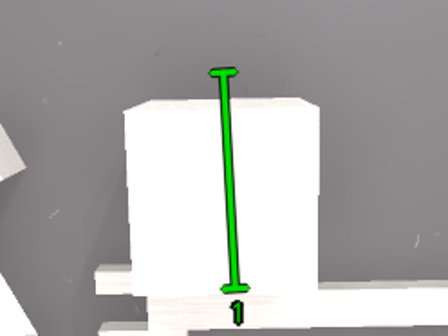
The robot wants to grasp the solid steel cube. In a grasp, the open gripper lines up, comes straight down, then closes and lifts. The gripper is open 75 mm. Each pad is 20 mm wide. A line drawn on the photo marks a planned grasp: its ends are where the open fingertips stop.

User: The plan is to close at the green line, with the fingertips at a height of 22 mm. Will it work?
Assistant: Yes
